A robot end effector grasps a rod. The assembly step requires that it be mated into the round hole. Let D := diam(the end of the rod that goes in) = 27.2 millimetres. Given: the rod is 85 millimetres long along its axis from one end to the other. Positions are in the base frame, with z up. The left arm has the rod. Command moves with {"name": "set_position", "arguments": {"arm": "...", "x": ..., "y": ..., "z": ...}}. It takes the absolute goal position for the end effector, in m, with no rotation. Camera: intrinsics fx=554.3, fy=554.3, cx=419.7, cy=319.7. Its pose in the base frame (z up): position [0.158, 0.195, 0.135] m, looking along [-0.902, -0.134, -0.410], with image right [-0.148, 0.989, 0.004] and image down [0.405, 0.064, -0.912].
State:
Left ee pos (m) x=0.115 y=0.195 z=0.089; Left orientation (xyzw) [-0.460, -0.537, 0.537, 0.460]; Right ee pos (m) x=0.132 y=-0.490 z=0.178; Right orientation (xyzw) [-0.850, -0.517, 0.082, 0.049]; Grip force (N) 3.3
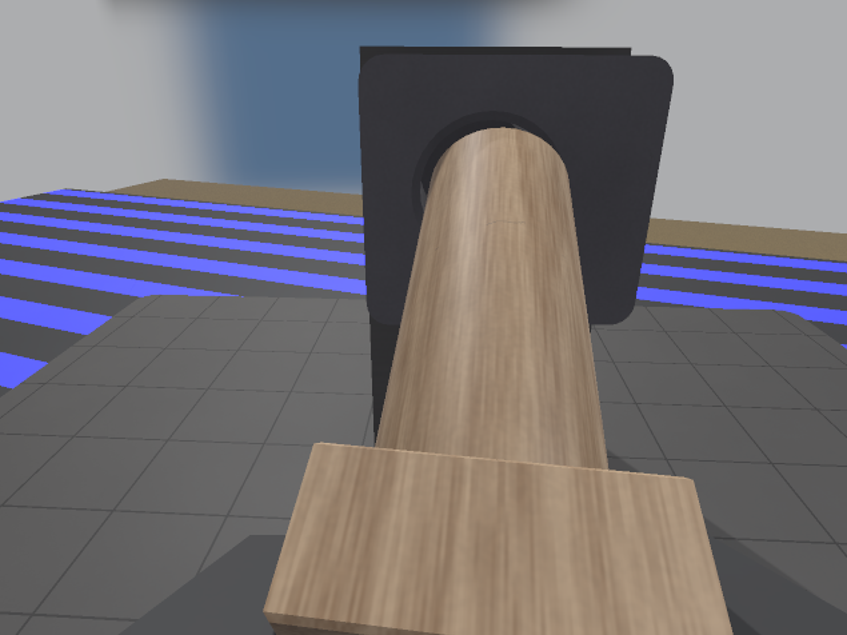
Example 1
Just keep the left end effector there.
{"name": "set_position", "arguments": {"arm": "left", "x": 0.115, "y": 0.195, "z": 0.089}}
